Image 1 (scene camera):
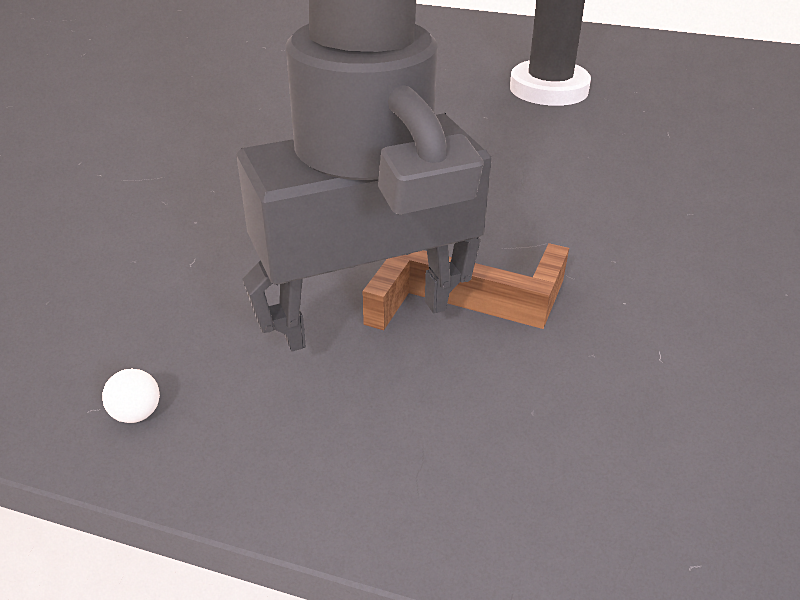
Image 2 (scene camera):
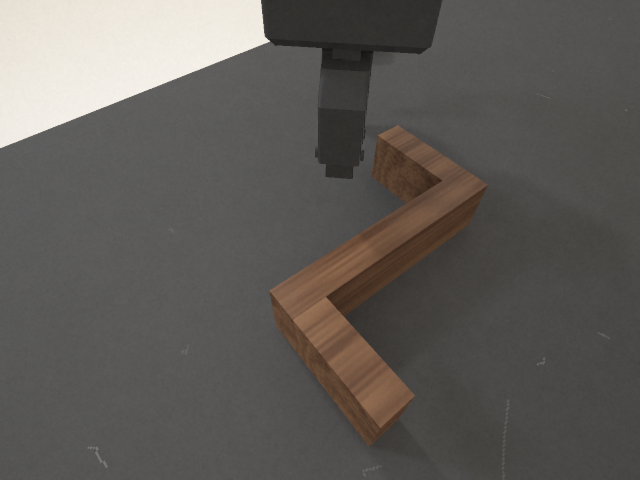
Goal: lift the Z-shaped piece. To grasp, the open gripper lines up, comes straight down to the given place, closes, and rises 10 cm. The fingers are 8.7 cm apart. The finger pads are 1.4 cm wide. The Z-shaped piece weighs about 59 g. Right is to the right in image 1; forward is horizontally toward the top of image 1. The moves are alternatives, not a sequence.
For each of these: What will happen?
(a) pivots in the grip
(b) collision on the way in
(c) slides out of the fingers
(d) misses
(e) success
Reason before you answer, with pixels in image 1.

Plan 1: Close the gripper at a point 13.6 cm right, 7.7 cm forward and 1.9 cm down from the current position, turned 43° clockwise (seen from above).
Open fingertips: (497, 265) and (613, 291)
Their height above the table: 0.8 cm
Way in: clear.
The fingers overlap it by 2.2 cm from their tips.
Width at the pads: 1.5 cm
Once gripped, the pads press on it head-on.
Weight: about 59 g
Center of mass: (468, 285), 6.7 cm horizontally from the middle of where it's gripped
The pads can hold that.
Answer: e

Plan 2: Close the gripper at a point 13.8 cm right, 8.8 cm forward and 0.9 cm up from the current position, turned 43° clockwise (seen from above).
Open fingertips: (501, 226) and (619, 250)
Their height above the table: 3.6 cm
Way in: clear.
Between the pads: nothing. They close 0.6 cm short of it.
Answer: d

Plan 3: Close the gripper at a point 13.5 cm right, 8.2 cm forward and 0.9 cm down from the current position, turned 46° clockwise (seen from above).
Open fingertips: (496, 249) and (611, 278)
Their height above the table: 1.8 cm
Way in: clear.
The fingers overlap it by 1.2 cm from their tips.
Width at the pads: 1.5 cm
Once gripped, the pads press on it head-on.
Weight: about 59 g
Center of mass: (468, 285), 7.1 cm horizontally from the middle of where it's gripped
The pads can hold that.
Answer: e
